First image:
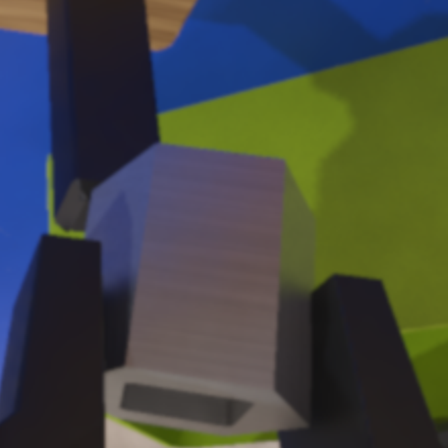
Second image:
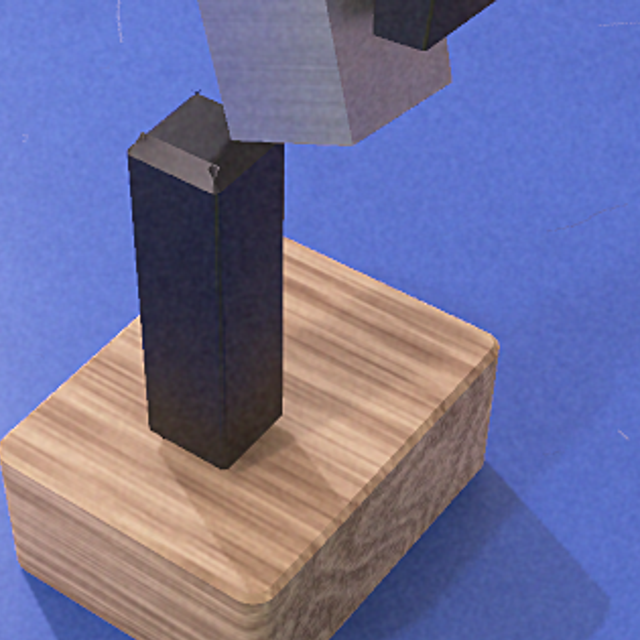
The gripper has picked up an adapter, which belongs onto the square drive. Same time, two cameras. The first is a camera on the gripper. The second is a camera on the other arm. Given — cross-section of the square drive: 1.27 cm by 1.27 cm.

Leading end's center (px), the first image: (203, 203)
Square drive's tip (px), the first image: (108, 219)
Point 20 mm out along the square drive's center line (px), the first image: (118, 363)
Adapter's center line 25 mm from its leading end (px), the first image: (182, 404)
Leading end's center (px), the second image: (330, 80)
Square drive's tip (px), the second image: (205, 128)
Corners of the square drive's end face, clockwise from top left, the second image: (136, 135), (196, 86), (273, 120), (214, 171)
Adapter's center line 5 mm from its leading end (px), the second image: (322, 40)
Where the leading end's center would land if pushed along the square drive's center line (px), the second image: (330, 102)
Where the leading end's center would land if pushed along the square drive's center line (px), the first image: (200, 183)
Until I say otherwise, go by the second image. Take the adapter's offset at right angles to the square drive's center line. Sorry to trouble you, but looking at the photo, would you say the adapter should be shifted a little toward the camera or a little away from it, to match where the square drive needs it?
toward
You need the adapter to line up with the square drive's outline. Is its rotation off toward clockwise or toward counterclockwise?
It's off toward counterclockwise.
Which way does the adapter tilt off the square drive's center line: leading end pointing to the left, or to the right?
Right
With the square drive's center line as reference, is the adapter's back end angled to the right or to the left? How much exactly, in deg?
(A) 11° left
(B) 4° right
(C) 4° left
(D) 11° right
A
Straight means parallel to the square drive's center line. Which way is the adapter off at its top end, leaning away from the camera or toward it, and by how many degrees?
Away from the camera, 5°
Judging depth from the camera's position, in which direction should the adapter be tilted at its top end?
Toward the camera's position
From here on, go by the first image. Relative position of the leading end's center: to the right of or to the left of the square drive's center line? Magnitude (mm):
Right, 12.2 mm
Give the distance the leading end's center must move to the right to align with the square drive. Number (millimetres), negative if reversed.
-12.2
